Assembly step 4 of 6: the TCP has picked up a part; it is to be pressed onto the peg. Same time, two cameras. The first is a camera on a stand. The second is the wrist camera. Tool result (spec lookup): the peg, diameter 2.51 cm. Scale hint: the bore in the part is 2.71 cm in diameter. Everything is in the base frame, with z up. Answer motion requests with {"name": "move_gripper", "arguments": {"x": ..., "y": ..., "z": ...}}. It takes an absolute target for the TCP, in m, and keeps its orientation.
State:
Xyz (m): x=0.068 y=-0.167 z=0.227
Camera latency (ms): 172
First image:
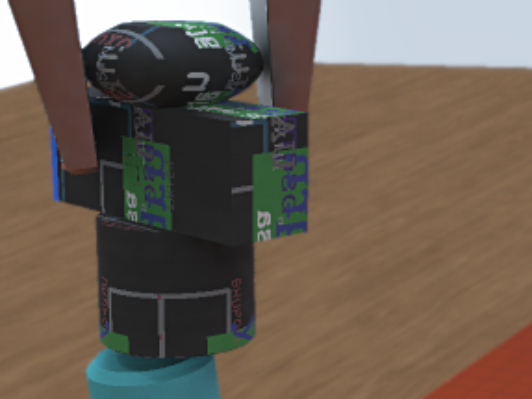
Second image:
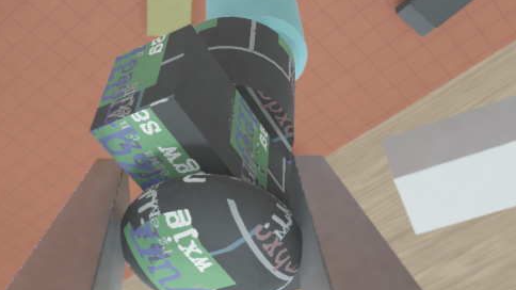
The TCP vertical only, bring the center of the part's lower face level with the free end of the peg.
{"name": "move_gripper", "arguments": {"x": 0.068, "y": -0.167, "z": 0.225}}
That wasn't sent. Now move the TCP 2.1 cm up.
{"name": "move_gripper", "arguments": {"x": 0.068, "y": -0.167, "z": 0.248}}
